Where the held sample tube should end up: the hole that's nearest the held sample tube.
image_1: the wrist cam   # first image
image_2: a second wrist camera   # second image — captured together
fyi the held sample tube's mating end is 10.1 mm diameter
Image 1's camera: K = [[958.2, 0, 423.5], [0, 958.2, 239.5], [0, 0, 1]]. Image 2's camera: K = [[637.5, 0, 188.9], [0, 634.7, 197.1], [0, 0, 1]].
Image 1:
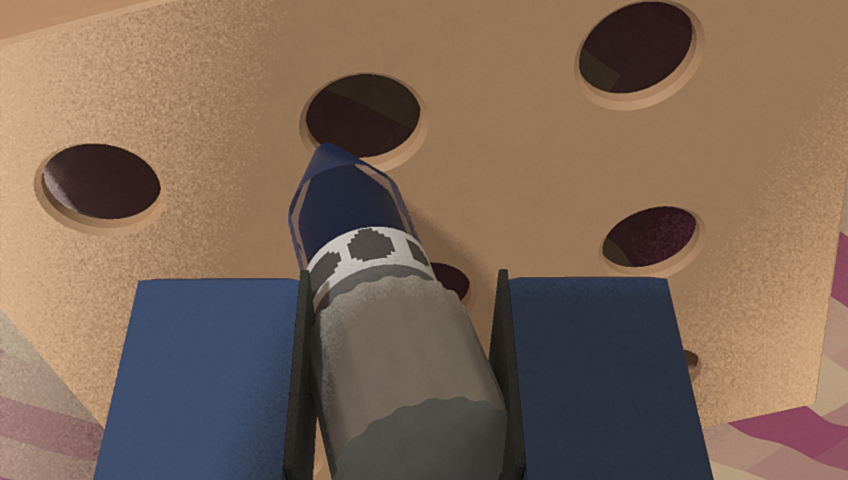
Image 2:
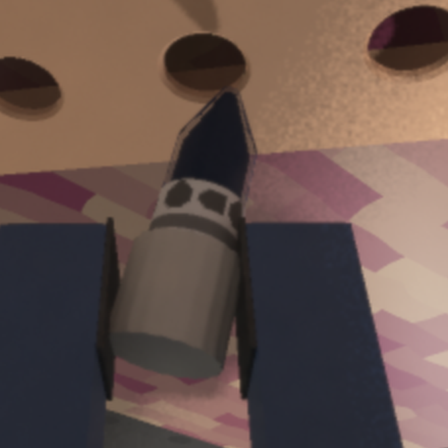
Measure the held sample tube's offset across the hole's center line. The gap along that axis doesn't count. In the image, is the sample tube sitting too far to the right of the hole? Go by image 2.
Yes

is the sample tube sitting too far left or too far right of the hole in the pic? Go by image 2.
too far right

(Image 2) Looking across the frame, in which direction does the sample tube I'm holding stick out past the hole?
To the right.

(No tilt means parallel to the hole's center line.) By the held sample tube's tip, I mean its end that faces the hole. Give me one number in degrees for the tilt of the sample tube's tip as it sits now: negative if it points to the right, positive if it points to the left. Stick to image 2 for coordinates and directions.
-8°

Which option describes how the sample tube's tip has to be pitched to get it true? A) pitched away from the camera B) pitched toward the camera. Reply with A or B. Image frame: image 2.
A
